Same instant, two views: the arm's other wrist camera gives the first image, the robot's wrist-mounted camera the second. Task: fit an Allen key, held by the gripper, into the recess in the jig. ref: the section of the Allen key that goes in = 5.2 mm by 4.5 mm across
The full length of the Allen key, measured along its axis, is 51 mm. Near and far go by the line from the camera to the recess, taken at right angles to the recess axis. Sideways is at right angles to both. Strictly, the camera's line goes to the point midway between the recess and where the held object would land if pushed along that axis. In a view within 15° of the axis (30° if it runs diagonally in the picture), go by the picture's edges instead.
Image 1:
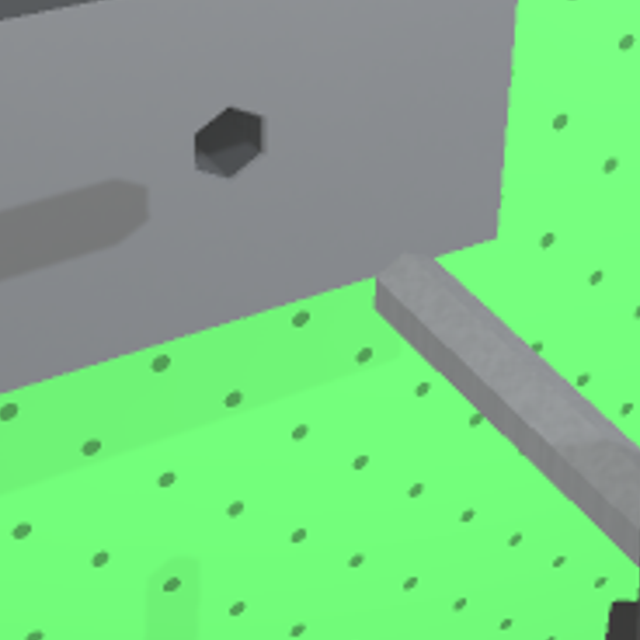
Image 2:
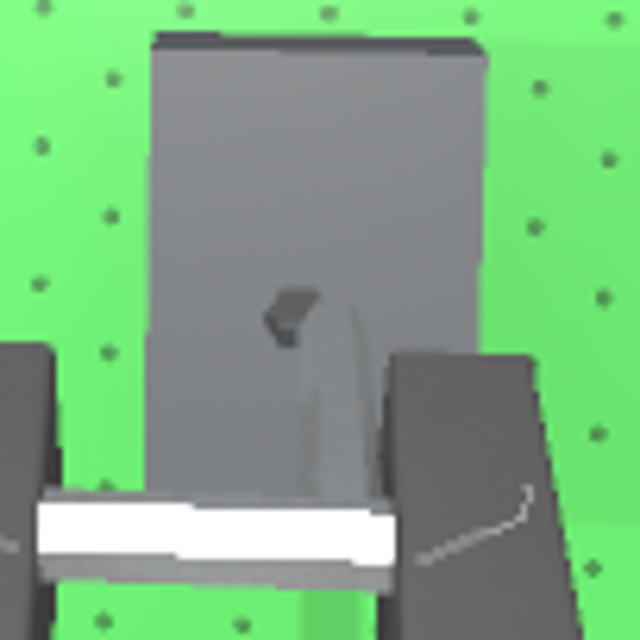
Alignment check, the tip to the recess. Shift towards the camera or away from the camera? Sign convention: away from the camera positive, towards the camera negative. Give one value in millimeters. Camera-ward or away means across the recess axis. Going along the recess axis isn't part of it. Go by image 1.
-3.8

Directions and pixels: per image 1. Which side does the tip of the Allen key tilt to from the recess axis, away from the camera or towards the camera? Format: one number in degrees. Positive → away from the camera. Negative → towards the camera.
1

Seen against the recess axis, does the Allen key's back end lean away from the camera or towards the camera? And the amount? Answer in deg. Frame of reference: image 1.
towards, 1°

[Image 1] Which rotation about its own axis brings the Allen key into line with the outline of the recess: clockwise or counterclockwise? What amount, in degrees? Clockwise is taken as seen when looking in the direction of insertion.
0°
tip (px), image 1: [402, 281]
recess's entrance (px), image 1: [230, 144]
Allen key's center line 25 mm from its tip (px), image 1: [631, 499]
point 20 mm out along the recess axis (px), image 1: [389, 305]
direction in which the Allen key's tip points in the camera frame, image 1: [-0.64, -0.57, 0.51]
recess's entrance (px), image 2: [298, 320]
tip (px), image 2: [332, 328]
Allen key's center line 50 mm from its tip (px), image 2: [345, 553]
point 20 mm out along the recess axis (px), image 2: [306, 386]
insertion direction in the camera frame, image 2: [0.02, -0.10, 0.99]
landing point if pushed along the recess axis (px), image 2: [324, 280]
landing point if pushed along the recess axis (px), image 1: [277, 158]

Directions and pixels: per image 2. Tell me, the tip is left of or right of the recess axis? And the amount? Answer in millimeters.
right, 2.1 mm

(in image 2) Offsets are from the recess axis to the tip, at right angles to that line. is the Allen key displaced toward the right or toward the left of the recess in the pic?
toward the right
